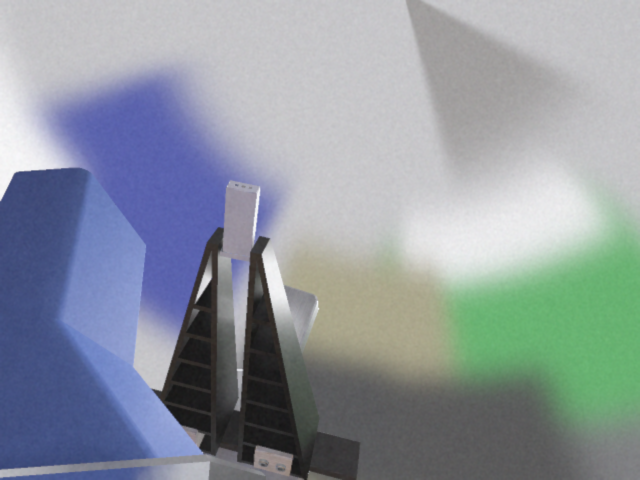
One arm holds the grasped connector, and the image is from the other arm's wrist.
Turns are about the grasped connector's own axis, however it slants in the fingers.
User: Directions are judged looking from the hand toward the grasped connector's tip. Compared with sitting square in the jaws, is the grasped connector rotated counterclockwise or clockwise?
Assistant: clockwise
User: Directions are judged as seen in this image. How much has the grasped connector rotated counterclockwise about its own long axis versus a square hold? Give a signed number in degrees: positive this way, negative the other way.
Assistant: 7
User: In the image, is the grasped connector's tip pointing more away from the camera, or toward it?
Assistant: toward
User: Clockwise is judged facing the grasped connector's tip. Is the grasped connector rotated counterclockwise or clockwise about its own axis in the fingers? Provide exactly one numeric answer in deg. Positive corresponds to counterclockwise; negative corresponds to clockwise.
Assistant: 7
